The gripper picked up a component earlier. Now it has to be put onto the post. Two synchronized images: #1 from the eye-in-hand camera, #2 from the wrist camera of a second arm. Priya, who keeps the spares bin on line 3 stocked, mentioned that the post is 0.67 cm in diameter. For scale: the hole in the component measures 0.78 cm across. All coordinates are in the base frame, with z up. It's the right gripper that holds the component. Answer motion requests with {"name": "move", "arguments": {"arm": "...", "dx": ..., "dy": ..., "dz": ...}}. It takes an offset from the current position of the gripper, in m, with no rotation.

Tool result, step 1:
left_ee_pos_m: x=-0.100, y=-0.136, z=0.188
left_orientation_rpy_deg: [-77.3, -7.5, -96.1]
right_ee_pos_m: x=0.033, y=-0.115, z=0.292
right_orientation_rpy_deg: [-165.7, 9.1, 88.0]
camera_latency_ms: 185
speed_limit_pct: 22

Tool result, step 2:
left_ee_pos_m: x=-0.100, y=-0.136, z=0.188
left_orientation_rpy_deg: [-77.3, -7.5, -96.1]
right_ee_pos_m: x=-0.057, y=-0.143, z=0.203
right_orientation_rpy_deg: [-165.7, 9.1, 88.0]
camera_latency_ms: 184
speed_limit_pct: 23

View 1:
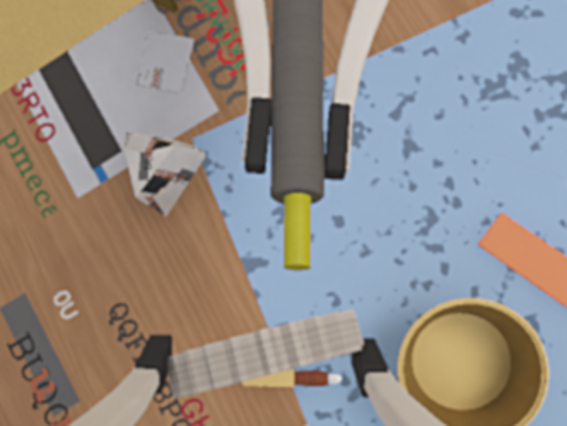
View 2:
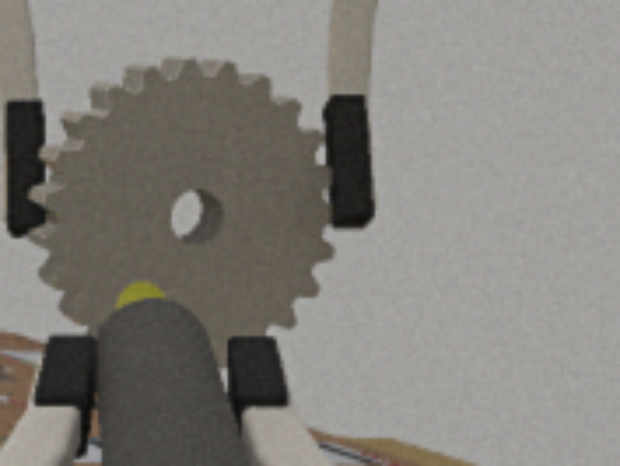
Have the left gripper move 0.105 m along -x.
{"name": "move", "arguments": {"arm": "left", "dx": -0.105, "dy": 0.000, "dz": 0.000}}
